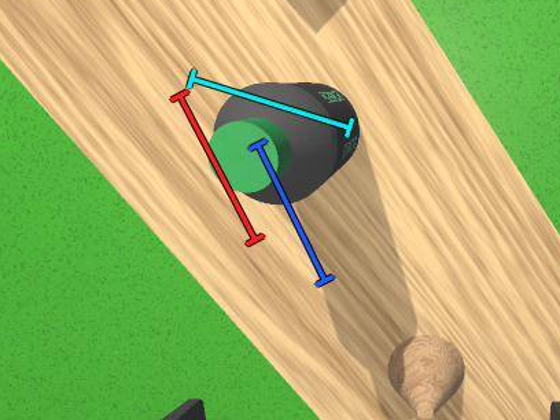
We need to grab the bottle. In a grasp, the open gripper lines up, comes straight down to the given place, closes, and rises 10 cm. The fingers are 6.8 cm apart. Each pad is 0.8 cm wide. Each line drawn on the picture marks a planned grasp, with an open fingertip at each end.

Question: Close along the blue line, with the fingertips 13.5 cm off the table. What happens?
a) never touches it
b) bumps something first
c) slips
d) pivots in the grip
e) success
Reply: b
